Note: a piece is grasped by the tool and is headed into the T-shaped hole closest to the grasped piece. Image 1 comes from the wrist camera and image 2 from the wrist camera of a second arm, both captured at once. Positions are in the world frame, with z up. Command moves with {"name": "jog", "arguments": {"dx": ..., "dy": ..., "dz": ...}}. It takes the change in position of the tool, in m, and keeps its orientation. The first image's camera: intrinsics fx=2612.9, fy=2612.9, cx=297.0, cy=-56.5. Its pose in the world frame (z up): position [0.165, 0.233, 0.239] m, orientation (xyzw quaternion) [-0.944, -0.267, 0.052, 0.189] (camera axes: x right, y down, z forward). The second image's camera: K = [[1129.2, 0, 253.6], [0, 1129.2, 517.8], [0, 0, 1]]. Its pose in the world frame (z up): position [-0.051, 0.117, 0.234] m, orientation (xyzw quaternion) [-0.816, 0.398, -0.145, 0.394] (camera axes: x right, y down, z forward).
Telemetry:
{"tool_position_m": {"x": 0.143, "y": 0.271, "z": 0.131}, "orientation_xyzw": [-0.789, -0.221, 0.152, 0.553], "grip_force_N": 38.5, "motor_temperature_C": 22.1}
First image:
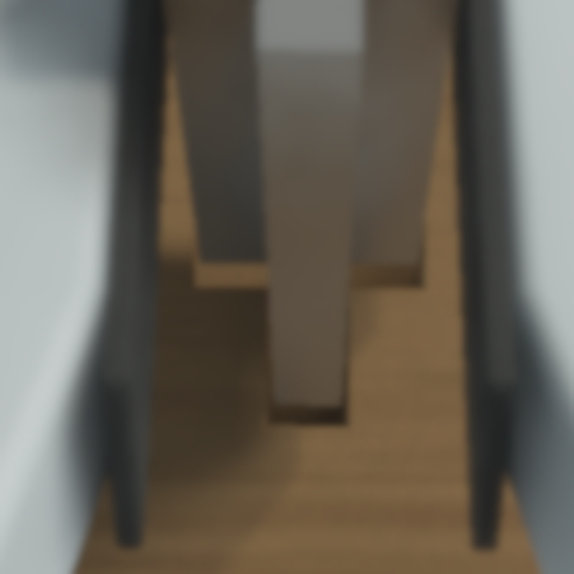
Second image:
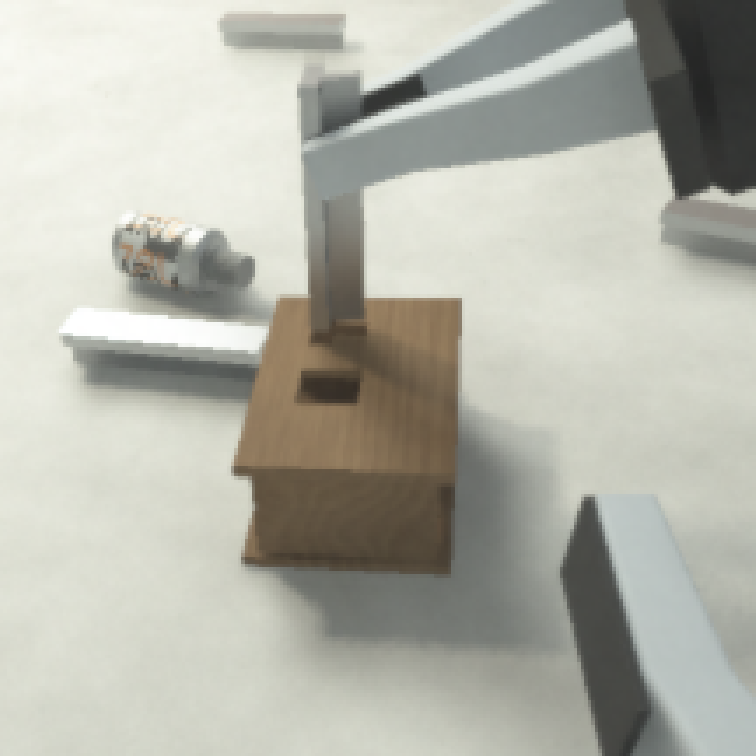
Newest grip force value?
38.5 N

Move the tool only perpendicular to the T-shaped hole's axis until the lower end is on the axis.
{"name": "jog", "arguments": {"dx": 0.000, "dy": 0.000, "dz": 0.000}}

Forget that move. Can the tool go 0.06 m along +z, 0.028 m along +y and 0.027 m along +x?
{"name": "jog", "arguments": {"dx": 0.027, "dy": 0.028, "dz": 0.060}}
